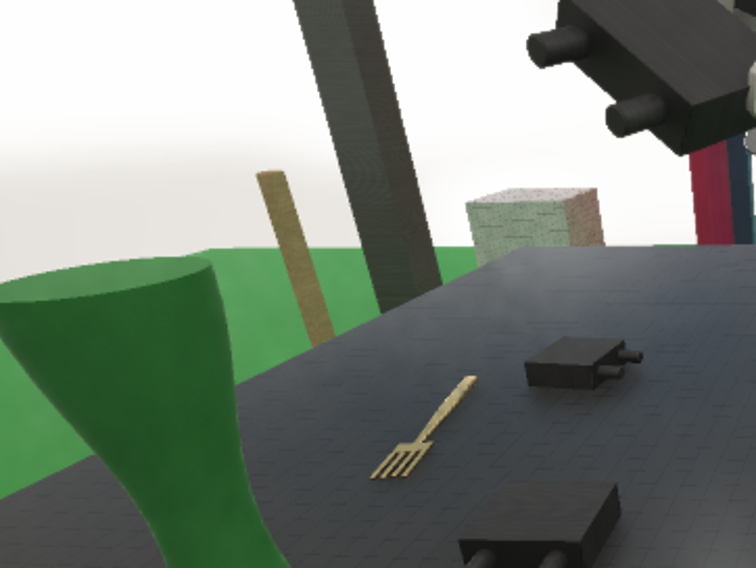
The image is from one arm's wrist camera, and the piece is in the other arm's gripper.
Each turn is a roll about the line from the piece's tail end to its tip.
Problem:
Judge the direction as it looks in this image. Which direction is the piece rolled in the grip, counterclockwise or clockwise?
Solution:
clockwise

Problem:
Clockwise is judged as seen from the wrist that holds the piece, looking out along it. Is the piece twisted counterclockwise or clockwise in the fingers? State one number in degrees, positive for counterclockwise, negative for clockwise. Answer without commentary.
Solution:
17
